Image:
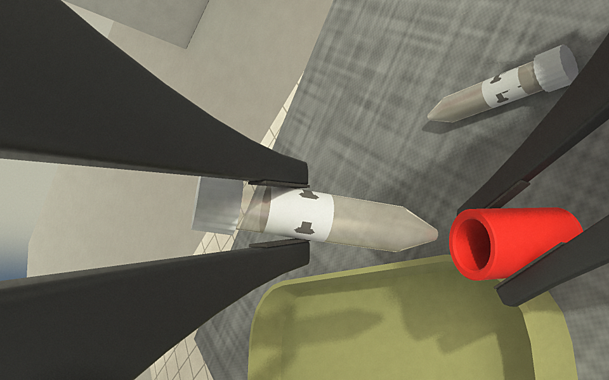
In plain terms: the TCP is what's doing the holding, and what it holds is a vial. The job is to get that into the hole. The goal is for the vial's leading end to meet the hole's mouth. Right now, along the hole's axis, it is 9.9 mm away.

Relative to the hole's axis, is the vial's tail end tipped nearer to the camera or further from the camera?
Further

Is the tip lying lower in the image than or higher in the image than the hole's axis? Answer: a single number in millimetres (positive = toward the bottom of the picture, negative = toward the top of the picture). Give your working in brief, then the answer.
Tip at (435, 234), hole at (470, 244)
Gap along the axis ≈ 9.9 mm
Pushed straight in, it lands at (465, 233)
Its miss has a component of 11.4 px toward the top of the picture
Scale that way ≈ 3.73 px/mm
Offset = 11.4 / 3.73 = 3.1 mm
=> -3.1

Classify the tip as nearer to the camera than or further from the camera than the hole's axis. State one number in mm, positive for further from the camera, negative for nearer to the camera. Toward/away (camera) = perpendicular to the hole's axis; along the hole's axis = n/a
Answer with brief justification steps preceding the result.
Tip at (435, 234), hole at (470, 244)
Gap along the axis ≈ 9.9 mm
Pushed straight in, it lands at (465, 233)
Its miss has a component of 3.7 px further from the camera
Scale that way ≈ 2.47 px/mm
Offset = 3.7 / 2.47 = 1.5 mm
=> 1.5

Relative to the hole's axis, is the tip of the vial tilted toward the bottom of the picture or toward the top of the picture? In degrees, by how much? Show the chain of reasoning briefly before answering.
Tip at (435, 234)
50 mm back along its center line: (248, 206)
If it were straight, that would be at (250, 242)
The difference has a component of 37.3 px toward the top of the picture
At about 4.29 px/mm, that's 37.3 / 4.29 = 8.7 mm
Its tail end leans asin(8.7 / 50) = 10° that way, so its tip points toward the bottom of the picture
=> 10 degrees down
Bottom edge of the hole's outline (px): (472, 270)
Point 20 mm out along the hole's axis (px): (406, 248)
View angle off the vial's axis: 60 degrees
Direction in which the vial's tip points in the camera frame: [0.95, 0.16, 0.25]
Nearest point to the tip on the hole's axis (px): (439, 246)
